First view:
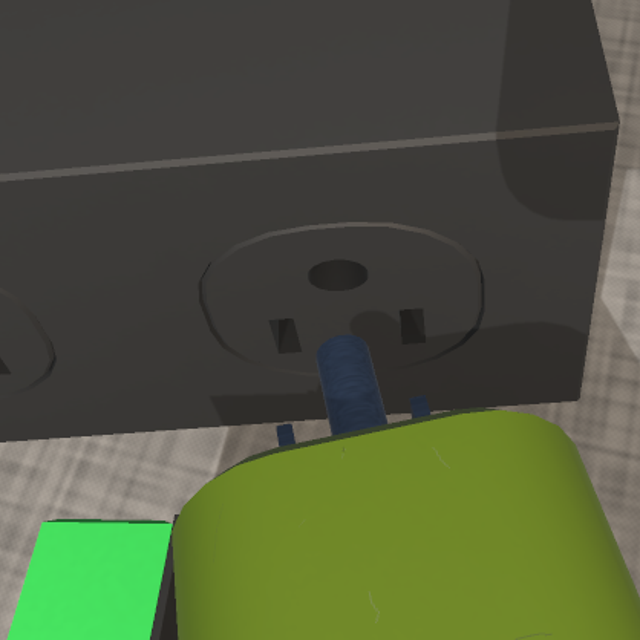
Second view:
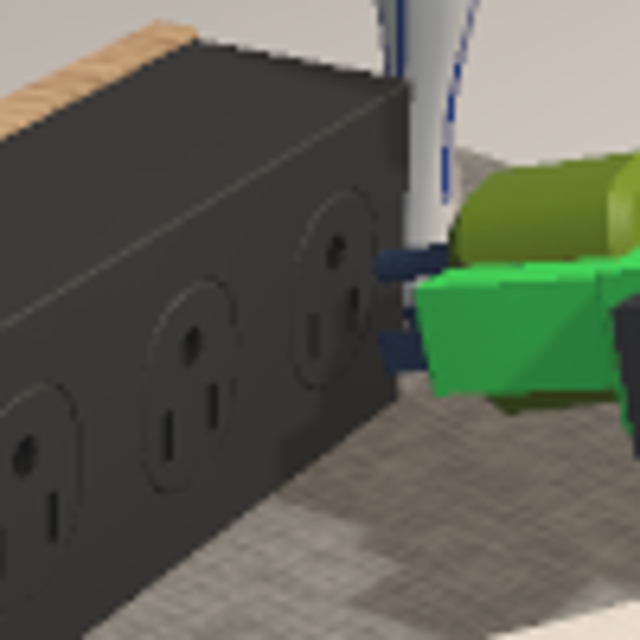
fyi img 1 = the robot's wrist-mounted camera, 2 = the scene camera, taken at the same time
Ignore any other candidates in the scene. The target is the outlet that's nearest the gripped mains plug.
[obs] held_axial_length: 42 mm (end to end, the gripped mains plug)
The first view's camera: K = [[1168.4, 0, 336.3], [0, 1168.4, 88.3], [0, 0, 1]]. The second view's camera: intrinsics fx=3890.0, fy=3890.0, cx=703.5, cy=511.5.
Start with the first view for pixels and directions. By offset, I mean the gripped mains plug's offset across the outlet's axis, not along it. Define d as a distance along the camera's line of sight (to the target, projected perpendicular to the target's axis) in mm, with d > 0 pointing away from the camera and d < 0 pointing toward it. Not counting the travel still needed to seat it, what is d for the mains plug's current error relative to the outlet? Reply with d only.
0.8

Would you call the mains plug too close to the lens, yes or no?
No

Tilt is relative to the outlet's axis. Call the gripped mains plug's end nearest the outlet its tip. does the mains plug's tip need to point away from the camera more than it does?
no

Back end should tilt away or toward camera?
away

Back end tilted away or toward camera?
toward

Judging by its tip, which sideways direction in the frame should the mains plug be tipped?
Right
